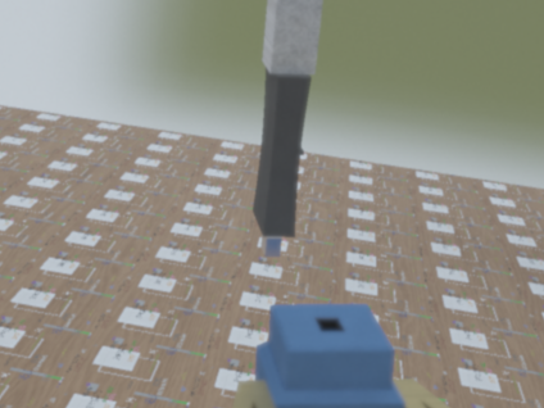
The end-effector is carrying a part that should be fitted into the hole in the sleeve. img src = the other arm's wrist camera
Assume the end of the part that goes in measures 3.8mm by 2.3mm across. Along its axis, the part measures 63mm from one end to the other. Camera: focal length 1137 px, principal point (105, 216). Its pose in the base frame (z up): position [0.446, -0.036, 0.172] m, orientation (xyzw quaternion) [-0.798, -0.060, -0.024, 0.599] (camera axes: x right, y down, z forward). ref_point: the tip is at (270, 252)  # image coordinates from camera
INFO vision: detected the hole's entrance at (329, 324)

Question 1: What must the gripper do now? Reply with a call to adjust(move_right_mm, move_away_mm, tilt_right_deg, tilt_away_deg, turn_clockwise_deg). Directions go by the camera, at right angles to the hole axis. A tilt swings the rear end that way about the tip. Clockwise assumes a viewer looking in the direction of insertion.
adjust(8.9, -25.3, -3, 4, 2)
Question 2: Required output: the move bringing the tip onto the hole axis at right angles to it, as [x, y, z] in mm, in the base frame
[6.1, -26.1, -0.2]
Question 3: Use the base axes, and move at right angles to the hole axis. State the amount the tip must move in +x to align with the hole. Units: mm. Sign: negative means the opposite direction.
6.1
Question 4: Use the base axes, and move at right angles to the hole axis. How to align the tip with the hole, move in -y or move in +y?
-y
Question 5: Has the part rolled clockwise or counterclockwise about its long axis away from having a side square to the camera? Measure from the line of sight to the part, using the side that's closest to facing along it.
Counterclockwise
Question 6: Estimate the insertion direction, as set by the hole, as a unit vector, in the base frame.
[0.12, 0.03, -0.99]
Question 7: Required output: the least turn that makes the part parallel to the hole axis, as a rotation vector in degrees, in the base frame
[-4, -3, -1]
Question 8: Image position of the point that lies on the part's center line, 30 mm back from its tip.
(288, 63)
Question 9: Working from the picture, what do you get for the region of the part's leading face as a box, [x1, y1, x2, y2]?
[260, 247, 279, 257]
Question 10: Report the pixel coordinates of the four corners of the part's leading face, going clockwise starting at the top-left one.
(260, 247), (275, 247), (279, 257), (264, 257)
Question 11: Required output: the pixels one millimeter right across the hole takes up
7.7
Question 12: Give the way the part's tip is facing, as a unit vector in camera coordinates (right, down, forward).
[-0.03, 0.92, 0.38]
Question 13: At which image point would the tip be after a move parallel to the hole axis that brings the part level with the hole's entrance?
(270, 256)
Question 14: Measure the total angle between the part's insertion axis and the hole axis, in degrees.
5°
